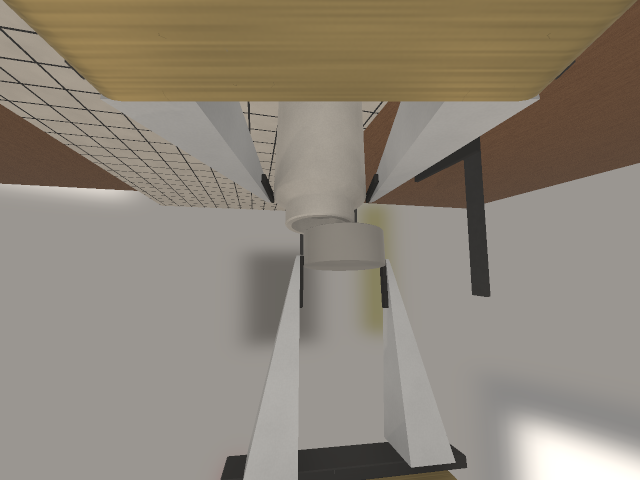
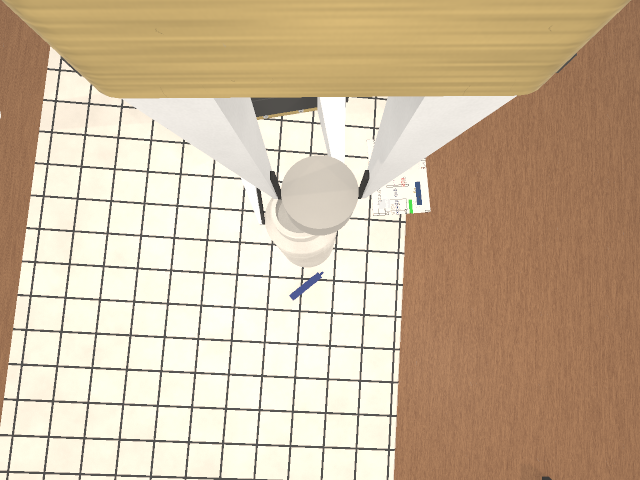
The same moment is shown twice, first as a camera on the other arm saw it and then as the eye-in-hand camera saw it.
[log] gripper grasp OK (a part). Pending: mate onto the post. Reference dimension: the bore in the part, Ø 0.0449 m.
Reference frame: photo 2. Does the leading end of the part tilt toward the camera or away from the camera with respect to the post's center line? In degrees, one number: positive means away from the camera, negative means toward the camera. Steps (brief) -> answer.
If it were straight, the part would be seen about 21° from end-on
It's seen about 19° from end-on
Its back end leans 21 - 19 = 2° toward the camera, so its leading end points away from the camera
Answer: +2
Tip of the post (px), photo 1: (319, 226)
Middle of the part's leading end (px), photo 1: (343, 233)
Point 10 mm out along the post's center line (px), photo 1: (319, 241)
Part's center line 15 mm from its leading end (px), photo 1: (343, 257)
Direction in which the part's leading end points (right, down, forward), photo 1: [0.00, -0.97, 0.23]
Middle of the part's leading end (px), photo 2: (319, 201)
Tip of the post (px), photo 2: (300, 209)
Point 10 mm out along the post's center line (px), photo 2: (299, 204)
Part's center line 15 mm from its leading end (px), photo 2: (319, 194)
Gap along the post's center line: 5.0 mm
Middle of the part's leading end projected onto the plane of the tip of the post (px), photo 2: (319, 204)
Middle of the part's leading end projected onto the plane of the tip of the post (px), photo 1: (342, 226)
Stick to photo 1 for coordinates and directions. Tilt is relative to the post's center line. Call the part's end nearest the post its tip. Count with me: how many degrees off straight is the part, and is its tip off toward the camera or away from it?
2 degrees, toward the camera.
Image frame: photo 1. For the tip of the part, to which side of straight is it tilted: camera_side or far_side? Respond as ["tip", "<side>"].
["tip", "camera_side"]
